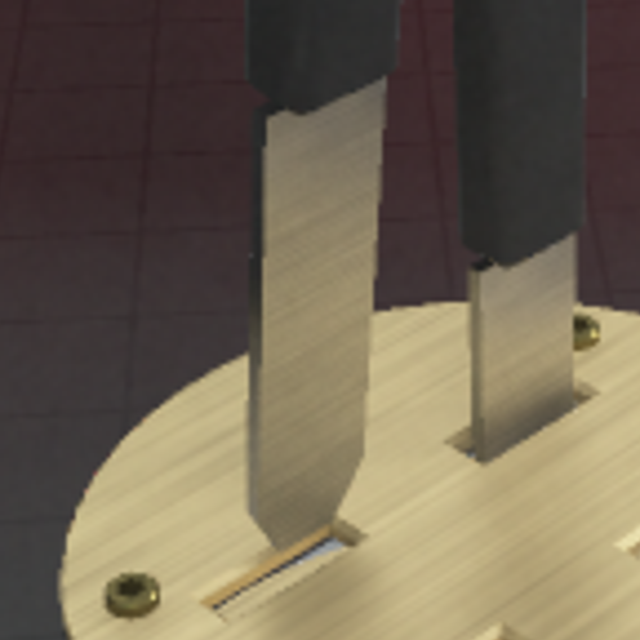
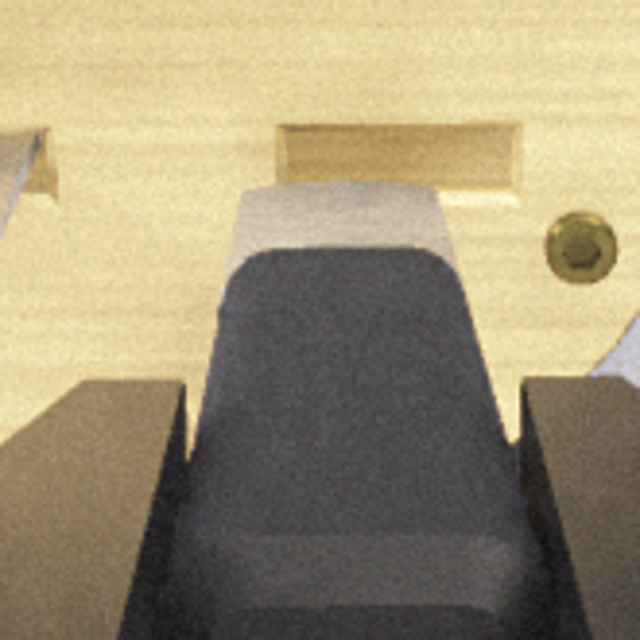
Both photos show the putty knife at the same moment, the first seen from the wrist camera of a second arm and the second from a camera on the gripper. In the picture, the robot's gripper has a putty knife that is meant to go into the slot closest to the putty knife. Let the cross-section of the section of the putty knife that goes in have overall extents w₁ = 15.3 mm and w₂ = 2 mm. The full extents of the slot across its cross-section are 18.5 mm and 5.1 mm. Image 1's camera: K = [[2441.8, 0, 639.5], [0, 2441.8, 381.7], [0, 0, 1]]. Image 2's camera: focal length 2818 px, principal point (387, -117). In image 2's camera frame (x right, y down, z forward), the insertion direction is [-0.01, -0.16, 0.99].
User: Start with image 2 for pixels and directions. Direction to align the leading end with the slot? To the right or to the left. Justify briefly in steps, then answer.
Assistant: Leading end at (338, 187), slot at (400, 164)
Gap along the axis ≈ 0.3 mm
Pushed straight in, it lands at (338, 186)
Its miss has a component of 61.8 px to the left
Scale that way ≈ 12.2 px/mm
Offset = 61.8 / 12.2 = 5.1 mm
Answer: Right
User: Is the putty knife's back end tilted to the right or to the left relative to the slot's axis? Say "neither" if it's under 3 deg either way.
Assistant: neither
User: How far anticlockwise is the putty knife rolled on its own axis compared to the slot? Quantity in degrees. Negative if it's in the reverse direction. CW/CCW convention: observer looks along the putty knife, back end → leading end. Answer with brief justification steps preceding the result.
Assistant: Across its leading end, its midline runs from (292, 187) to (384, 186)
Matched to the slot, that would run from (292, 187) to (384, 186)
So it's rolled about 0°
Answer: 0
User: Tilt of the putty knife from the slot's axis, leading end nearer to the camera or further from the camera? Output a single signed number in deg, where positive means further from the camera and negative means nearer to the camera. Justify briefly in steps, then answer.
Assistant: Leading end at (338, 187)
50 mm back along its center line: (342, 290)
If it were straight, that would be at (335, 397)
The difference has a component of 104.1 px nearer to the camera
At about 14.92 px/mm, that's 104.1 / 14.92 = 7.0 mm
Its back end leans asin(7.0 / 50) = 8° that way, so its leading end points further from the camera
Answer: 8
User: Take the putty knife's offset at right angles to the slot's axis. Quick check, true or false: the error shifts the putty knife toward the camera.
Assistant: False
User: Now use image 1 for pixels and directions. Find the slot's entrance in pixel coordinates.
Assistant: (280, 565)
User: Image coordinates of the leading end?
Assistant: (303, 535)
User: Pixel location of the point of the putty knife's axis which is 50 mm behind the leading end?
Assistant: (317, 178)
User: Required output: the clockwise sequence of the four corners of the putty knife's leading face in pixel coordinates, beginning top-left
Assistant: (275, 548), (326, 517), (332, 522), (281, 553)
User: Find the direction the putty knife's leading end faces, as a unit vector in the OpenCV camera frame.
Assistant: [-0.12, 0.74, 0.66]
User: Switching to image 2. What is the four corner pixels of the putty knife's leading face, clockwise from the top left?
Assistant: (292, 181), (384, 180), (384, 192), (292, 193)
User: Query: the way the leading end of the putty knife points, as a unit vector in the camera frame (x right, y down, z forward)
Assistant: [-0.02, -0.03, 1.00]
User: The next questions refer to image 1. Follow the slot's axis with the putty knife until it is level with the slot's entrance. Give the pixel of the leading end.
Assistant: (304, 537)
